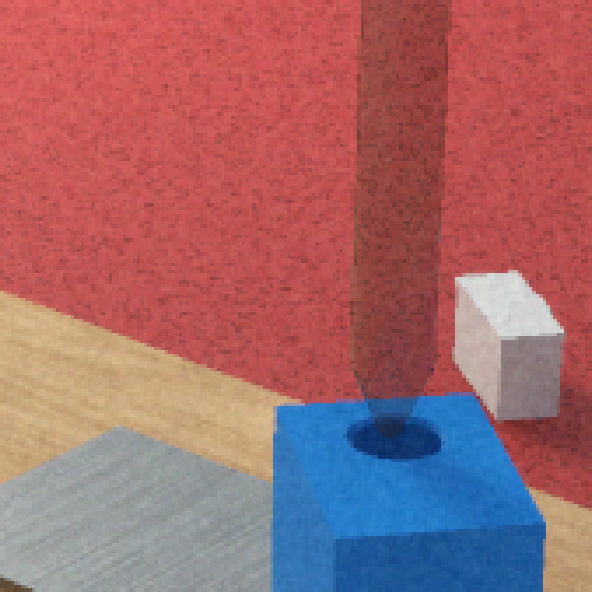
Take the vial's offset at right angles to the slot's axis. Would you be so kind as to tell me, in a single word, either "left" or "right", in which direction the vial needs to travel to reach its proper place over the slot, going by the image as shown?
right
